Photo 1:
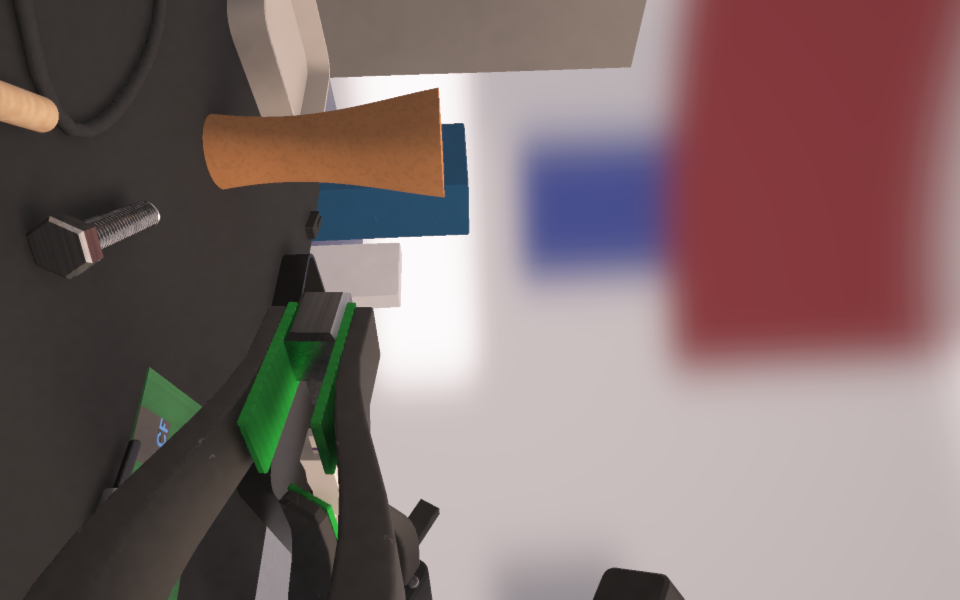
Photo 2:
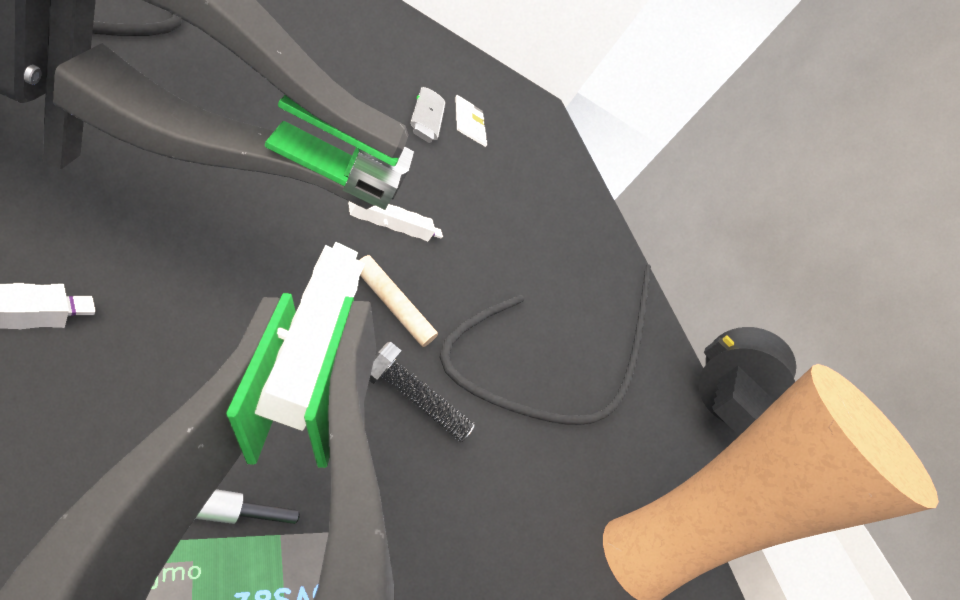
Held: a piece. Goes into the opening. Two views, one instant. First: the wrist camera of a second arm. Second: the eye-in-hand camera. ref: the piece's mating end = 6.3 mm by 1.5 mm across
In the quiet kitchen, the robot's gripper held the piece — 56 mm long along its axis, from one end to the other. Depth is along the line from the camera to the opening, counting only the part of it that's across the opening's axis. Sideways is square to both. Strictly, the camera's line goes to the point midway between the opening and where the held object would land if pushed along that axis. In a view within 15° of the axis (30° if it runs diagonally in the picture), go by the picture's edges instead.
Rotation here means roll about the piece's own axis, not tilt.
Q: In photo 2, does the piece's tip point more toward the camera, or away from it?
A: Away
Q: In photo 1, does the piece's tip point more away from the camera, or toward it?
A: Toward
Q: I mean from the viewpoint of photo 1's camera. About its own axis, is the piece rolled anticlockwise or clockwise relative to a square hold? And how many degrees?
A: 29° anticlockwise
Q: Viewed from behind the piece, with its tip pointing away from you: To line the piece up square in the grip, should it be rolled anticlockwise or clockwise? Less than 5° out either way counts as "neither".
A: Anticlockwise
